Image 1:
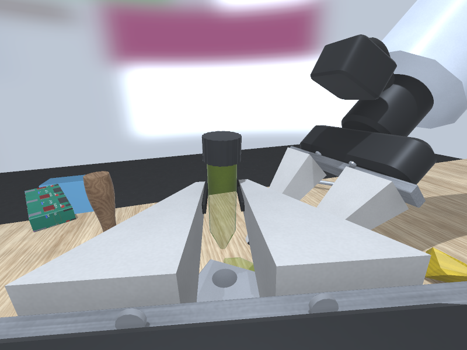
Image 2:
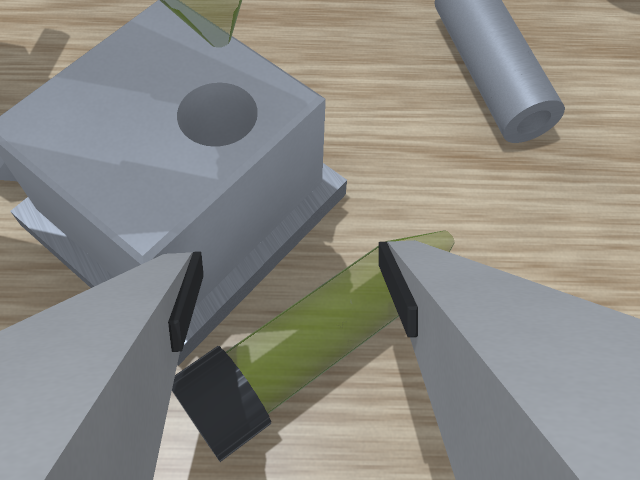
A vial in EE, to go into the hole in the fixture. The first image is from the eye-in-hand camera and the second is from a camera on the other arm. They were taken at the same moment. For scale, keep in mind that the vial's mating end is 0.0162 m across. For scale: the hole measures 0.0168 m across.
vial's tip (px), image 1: x=222, y=246
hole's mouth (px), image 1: x=224, y=277
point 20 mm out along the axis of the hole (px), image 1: x=223, y=252
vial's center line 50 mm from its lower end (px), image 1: x=222, y=176
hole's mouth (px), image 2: x=217, y=113
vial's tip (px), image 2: x=219, y=39
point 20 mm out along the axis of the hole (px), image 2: x=205, y=44
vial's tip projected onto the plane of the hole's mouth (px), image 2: x=231, y=116
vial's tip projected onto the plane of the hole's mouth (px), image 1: x=224, y=274
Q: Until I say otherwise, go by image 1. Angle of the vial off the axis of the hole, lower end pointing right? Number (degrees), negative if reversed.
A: -2
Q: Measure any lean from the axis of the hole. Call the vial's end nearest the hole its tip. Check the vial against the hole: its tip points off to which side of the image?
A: Left
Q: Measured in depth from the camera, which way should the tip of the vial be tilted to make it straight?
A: Toward the camera
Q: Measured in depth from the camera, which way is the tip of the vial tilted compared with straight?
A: Away from the camera
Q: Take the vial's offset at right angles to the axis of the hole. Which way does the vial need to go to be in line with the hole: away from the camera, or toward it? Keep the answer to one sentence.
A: It needs to go toward the camera.
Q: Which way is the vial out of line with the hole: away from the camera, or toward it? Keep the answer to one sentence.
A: It is out of line away from the camera.
